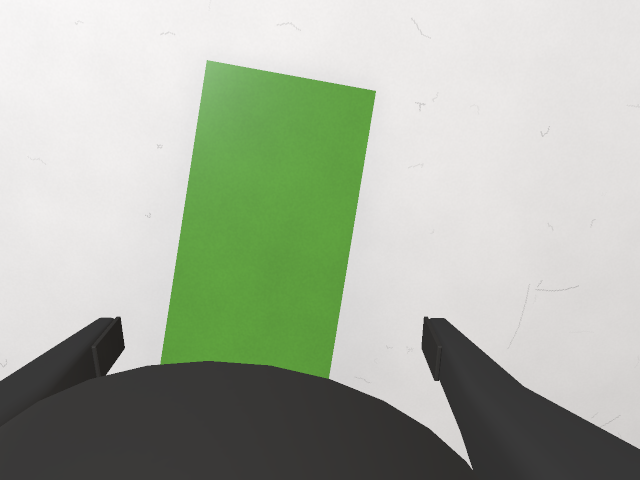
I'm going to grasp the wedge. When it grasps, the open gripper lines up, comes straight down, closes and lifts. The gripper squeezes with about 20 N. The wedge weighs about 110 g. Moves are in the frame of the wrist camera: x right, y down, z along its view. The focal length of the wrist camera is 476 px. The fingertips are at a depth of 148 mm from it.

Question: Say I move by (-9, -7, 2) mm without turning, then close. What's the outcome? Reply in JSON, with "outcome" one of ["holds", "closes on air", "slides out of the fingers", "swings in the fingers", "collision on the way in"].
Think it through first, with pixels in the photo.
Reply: Open fingertips: (95, 308) and (391, 309)
Their height above the table: 19 mm
Way in: clear.
The fingers overlap it by 8 mm from their tips.
Width at the pads: 53 mm
Once gripped, the pads press on it about 10° from head-on.
Weight: about 110 g
Center of mass: (256, 315), 5 mm horizontally from the middle of where it's gripped
The pads can hold that.
Answer: {"outcome": "holds"}

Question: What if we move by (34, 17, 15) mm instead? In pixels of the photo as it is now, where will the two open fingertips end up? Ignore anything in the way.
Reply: (239, 372) and (510, 372)

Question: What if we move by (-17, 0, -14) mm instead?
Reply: (40, 342) and (372, 342)

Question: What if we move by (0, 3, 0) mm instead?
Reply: (123, 342) and (422, 342)

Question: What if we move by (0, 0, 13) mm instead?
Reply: (138, 325) and (414, 325)
